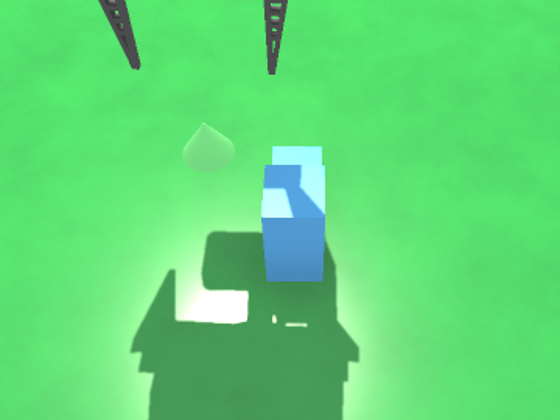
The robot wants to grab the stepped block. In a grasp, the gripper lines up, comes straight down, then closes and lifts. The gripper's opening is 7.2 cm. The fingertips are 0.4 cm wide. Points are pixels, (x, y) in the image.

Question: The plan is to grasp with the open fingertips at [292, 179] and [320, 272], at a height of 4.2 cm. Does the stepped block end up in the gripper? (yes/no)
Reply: yes
